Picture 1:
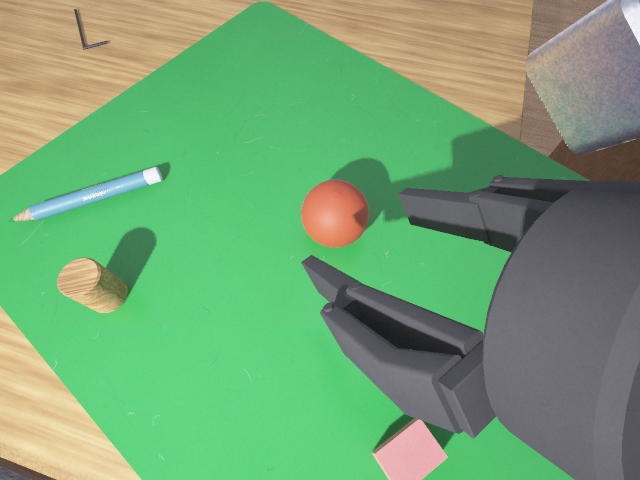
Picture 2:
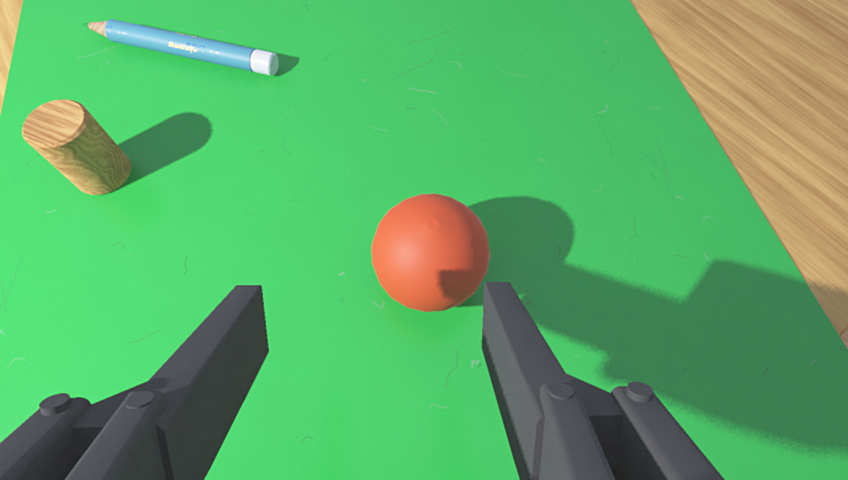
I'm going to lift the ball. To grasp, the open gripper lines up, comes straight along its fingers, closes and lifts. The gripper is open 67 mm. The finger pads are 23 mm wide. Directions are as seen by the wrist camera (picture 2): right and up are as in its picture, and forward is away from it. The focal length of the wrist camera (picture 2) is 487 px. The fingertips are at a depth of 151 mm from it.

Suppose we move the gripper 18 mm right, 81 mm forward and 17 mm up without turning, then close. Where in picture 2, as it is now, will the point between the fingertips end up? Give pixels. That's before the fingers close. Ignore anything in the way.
(429, 254)

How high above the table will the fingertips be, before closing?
27 mm

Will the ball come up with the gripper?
Yes.
